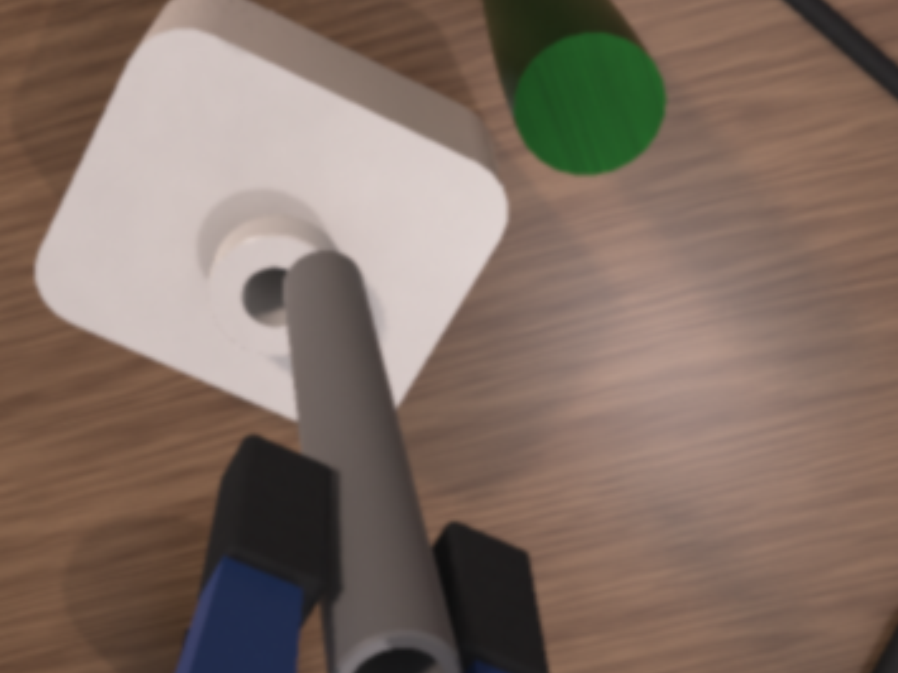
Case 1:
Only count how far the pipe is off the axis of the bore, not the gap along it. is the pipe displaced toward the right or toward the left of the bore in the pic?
toward the right

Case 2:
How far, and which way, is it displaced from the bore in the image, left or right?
7.3 mm right

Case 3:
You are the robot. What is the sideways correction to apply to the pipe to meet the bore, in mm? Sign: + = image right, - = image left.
-7.3 mm

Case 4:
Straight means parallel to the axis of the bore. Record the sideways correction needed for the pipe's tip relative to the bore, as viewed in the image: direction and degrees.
Right, 8°

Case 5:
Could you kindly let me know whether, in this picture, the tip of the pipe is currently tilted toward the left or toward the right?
The tip is tilted toward the left.

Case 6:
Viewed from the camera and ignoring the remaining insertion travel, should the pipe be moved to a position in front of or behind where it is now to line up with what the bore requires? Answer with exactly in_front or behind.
behind
